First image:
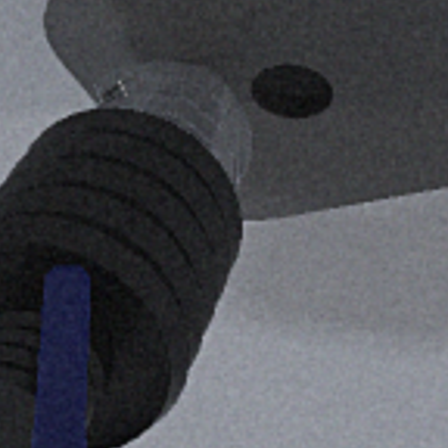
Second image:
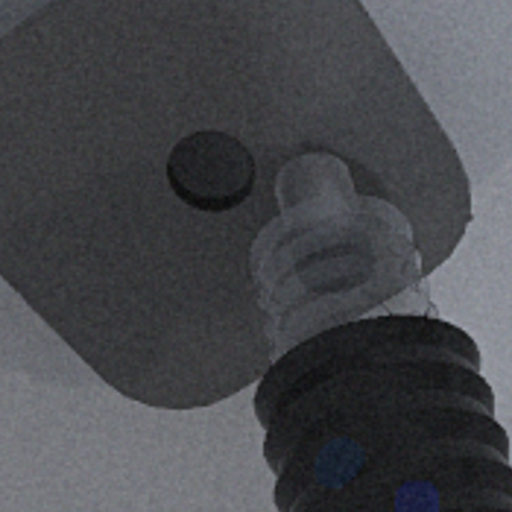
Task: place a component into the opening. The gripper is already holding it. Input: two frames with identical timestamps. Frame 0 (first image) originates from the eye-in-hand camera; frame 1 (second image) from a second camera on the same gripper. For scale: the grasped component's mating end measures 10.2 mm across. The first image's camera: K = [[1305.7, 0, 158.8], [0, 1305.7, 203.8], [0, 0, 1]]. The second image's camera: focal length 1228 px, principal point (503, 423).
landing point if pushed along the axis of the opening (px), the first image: (199, 77)
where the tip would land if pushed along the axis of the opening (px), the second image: (310, 169)
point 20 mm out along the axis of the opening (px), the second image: (209, 236)
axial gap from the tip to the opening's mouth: 3.4 mm
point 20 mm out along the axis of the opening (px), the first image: (275, 206)
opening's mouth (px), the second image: (211, 172)
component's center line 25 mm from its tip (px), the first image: (148, 178)
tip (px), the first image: (195, 95)
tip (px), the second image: (312, 179)

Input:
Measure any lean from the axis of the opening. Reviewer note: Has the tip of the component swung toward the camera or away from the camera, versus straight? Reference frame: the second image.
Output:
The tip has swung 24° toward the camera.

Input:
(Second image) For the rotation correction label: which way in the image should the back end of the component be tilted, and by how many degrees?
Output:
Left, 8°

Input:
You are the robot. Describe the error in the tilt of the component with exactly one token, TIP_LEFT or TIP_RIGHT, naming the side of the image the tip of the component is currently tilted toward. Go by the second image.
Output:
TIP_LEFT
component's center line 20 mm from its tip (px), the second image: (343, 294)
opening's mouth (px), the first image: (291, 92)
